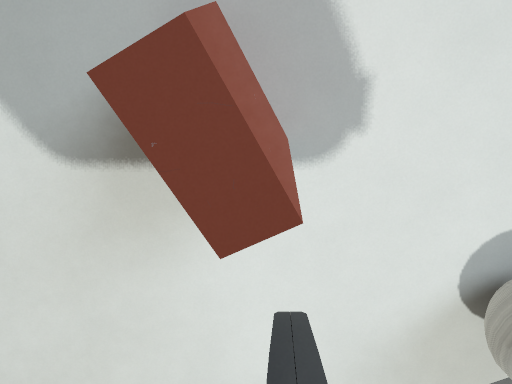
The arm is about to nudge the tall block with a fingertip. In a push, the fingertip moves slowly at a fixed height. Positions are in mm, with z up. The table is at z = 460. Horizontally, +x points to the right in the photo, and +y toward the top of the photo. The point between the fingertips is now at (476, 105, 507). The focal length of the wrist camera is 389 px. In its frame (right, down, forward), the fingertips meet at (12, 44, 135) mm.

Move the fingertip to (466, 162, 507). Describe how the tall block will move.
It slides, and turns counterclockwise by about 10° (seen from above).

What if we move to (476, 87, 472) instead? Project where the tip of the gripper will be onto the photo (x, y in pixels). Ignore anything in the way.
(282, 290)
